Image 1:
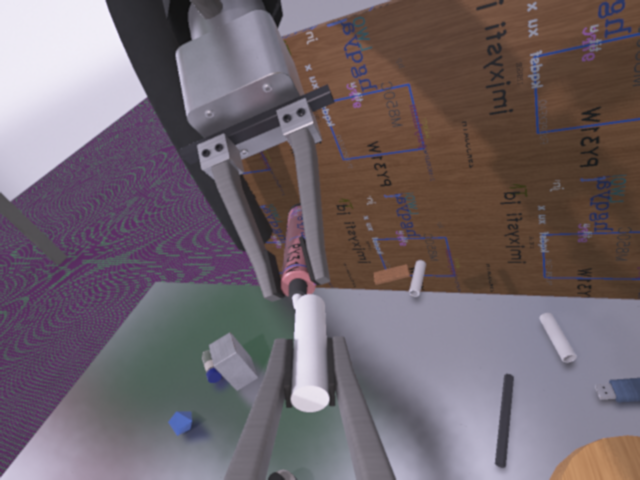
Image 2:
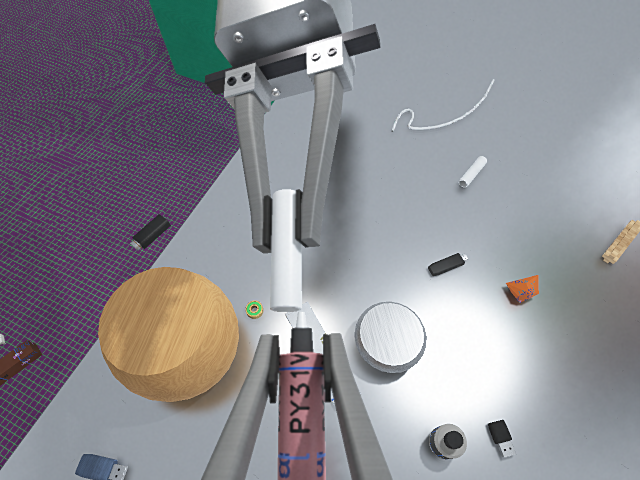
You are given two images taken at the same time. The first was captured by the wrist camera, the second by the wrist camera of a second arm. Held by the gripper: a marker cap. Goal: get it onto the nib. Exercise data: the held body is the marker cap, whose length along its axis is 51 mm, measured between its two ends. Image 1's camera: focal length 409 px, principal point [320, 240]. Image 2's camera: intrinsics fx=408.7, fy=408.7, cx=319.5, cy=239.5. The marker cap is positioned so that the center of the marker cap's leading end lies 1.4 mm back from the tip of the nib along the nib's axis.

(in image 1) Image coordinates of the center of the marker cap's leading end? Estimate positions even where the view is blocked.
[310, 305]
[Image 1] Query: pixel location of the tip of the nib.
[297, 306]
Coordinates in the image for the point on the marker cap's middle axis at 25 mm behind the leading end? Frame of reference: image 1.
[310, 345]
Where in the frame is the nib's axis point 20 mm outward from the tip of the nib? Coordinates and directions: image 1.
[295, 337]
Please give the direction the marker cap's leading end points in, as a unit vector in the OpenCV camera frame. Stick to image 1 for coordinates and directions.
[-0.02, -0.48, 0.88]
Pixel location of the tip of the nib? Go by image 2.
[301, 312]
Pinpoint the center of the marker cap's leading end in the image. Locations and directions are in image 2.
[285, 309]
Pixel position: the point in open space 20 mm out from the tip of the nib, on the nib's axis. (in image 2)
[301, 264]
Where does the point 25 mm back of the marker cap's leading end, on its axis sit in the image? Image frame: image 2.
[286, 250]
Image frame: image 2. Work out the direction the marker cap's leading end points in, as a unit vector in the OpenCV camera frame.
[0.02, 0.94, -0.34]
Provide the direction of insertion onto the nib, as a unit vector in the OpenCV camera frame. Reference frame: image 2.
[0.02, 0.94, -0.34]
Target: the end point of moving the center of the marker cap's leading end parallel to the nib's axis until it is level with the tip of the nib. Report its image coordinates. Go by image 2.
[285, 313]
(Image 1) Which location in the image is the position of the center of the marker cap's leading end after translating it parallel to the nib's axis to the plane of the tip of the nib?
[310, 303]
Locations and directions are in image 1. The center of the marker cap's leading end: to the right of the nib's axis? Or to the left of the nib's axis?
right
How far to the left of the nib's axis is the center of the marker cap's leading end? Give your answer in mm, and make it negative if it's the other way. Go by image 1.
-6.0
